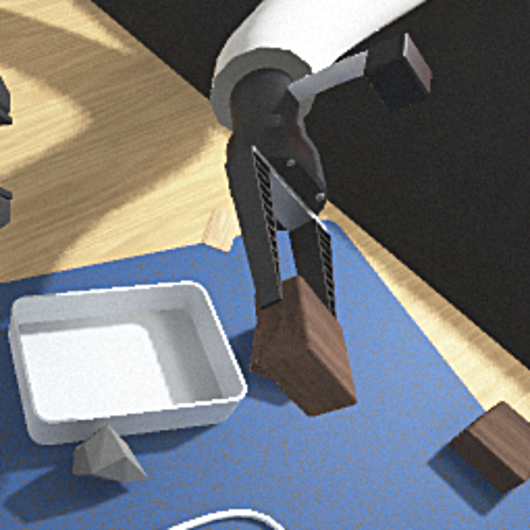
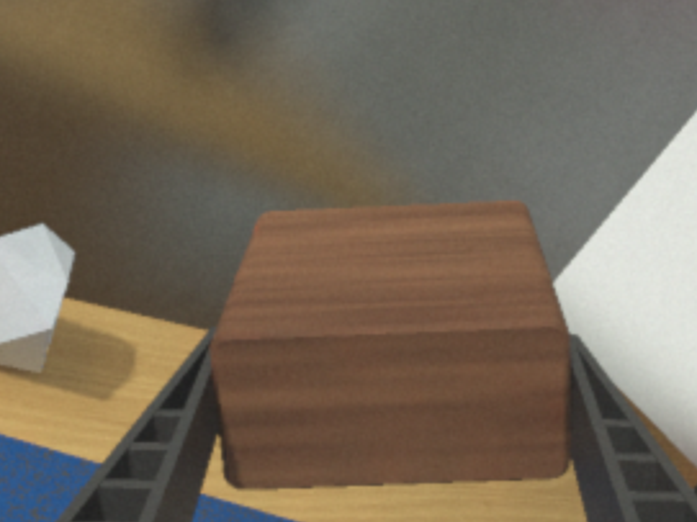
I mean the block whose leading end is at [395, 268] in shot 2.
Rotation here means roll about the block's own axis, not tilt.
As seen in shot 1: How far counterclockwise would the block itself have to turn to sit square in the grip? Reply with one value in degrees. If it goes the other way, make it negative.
4
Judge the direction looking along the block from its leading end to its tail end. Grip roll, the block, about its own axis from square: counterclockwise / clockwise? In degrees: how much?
clockwise, 4°
